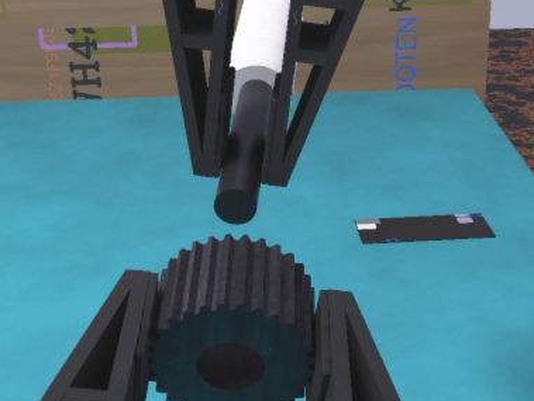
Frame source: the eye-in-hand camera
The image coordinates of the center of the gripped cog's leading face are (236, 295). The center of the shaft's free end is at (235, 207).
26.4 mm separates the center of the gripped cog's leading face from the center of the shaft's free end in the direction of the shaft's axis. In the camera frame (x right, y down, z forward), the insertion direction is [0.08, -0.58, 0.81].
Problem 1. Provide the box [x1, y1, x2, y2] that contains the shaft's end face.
[213, 189, 256, 224]
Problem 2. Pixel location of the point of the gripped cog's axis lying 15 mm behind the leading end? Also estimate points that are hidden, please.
(230, 366)
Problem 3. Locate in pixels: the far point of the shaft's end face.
(232, 224)
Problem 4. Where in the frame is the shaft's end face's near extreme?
(238, 189)
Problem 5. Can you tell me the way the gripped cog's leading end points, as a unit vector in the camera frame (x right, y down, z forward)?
[0.02, -0.60, 0.80]
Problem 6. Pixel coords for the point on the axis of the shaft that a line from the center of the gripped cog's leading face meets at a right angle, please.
(216, 302)
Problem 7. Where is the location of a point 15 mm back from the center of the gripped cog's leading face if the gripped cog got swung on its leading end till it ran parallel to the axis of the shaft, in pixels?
(224, 363)
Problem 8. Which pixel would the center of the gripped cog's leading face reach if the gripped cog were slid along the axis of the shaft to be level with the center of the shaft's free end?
(252, 200)
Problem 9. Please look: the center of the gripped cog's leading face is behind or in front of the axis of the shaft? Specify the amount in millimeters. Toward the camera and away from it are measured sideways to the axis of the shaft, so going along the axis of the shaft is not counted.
In front, 2.2 mm
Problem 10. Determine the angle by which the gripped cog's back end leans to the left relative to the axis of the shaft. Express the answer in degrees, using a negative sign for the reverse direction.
-3.5
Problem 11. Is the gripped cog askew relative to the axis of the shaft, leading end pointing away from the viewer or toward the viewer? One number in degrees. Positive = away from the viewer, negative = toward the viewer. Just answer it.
-1.2
